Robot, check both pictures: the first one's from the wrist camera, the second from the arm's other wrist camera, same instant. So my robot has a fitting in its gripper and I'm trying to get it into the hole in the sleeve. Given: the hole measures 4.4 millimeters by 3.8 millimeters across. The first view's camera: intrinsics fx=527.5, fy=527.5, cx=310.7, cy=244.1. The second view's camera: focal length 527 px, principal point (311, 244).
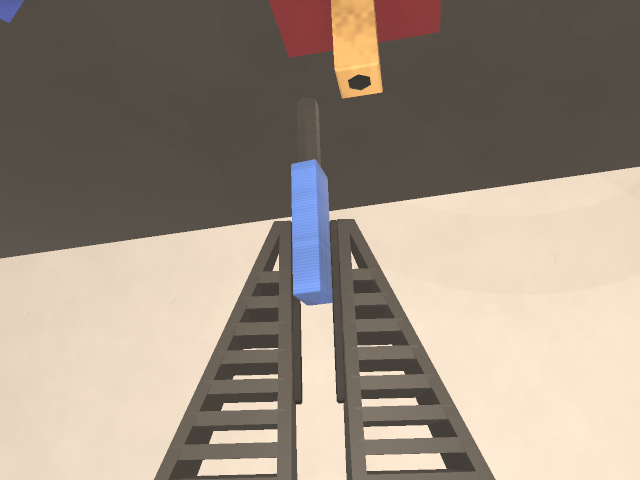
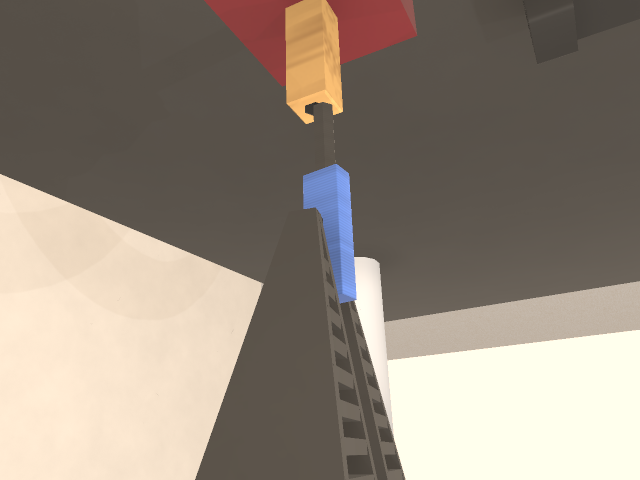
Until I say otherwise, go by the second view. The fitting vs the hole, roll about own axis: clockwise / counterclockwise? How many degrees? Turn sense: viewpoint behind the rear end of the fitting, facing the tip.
7 degrees counterclockwise
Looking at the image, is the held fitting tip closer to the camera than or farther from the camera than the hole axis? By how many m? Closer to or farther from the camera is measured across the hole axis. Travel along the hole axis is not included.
0.0105 m closer
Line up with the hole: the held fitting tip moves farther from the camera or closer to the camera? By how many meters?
0.0105 m farther
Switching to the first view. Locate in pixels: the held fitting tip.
(307, 104)
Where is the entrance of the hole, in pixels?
(359, 82)
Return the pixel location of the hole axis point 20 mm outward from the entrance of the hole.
(366, 176)
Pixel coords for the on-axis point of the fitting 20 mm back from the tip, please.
(310, 207)
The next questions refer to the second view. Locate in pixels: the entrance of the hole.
(315, 109)
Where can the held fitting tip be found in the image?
(323, 108)
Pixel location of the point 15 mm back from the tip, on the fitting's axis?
(326, 183)
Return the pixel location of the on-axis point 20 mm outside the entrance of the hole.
(318, 198)
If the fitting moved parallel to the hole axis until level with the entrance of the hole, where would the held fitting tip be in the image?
(321, 73)
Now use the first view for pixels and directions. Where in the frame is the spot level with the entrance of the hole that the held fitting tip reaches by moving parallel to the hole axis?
(306, 69)
